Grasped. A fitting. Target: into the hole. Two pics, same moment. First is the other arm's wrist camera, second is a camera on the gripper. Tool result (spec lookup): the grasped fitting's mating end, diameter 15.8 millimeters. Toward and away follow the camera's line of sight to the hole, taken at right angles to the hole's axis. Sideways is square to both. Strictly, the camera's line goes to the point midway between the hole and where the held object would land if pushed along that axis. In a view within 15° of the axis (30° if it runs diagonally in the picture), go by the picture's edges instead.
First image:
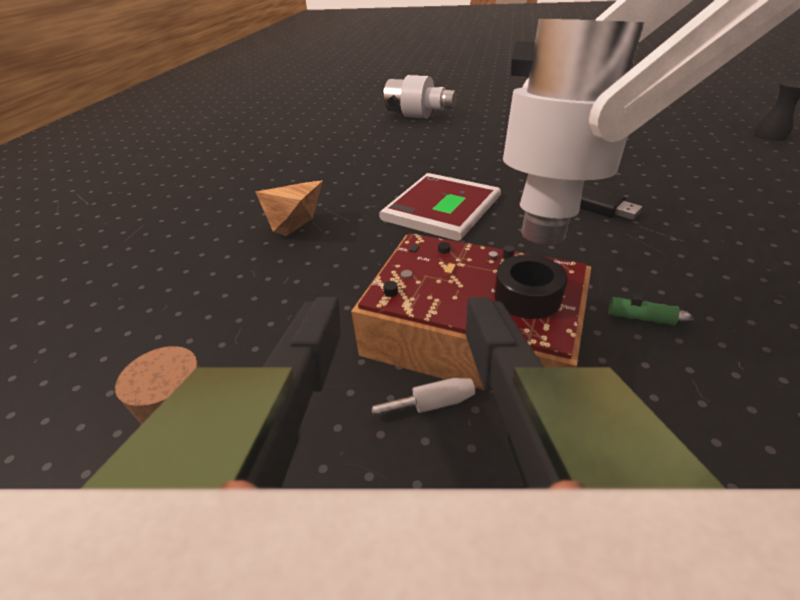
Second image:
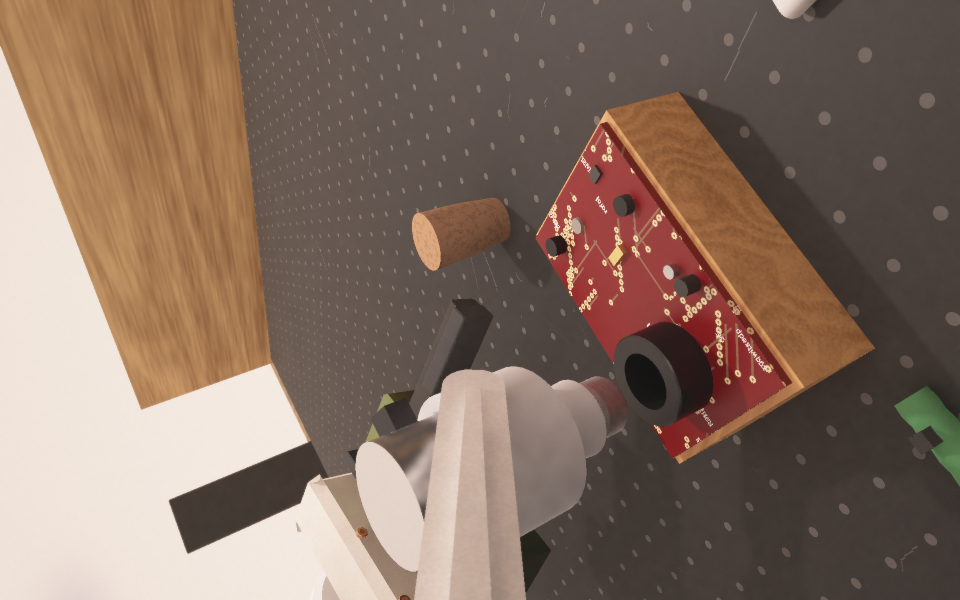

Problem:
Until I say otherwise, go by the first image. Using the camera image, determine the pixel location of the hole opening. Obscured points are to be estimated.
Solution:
x=531, y=273

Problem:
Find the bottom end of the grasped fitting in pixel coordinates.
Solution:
x=542, y=236

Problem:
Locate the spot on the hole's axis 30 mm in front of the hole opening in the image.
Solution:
x=544, y=204

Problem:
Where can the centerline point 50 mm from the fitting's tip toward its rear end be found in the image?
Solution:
x=575, y=87

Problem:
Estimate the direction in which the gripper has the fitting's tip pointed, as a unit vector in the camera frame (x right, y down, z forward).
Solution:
[-0.03, 0.84, 0.55]

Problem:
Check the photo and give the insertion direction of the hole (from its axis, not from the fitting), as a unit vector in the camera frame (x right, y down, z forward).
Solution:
[0.05, 0.75, 0.66]

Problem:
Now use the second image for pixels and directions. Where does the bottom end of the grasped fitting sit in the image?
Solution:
x=606, y=403

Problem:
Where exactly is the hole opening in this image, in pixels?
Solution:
x=644, y=381

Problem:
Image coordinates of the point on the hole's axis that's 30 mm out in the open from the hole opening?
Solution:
x=558, y=422

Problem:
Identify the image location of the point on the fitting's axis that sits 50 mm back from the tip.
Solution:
x=454, y=475

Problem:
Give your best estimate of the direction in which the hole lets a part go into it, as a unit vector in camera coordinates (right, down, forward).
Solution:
[0.85, -0.31, 0.43]

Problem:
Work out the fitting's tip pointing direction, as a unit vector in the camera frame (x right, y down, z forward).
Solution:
[0.79, -0.24, 0.56]

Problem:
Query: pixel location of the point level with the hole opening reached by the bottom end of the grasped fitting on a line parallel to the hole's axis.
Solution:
x=651, y=382

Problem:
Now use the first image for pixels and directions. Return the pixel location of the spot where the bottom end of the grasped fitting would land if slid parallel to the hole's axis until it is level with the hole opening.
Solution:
x=536, y=270

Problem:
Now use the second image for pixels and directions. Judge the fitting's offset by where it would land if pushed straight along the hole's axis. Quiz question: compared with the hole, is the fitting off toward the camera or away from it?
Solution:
Toward it

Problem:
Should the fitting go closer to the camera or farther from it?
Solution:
Farther

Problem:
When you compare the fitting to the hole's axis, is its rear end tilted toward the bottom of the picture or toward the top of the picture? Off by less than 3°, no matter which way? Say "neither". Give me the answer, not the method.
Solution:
neither

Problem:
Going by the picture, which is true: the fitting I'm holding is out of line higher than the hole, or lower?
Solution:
lower

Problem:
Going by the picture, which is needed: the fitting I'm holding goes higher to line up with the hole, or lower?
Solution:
higher

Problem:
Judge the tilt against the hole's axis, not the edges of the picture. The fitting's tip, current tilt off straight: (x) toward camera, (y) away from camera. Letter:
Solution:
y

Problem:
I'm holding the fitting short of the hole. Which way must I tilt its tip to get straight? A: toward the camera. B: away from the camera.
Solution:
A

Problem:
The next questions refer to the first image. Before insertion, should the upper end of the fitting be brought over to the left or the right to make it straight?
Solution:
left

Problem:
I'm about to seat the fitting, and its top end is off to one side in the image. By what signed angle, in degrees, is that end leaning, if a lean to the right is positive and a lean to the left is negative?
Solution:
1.7°
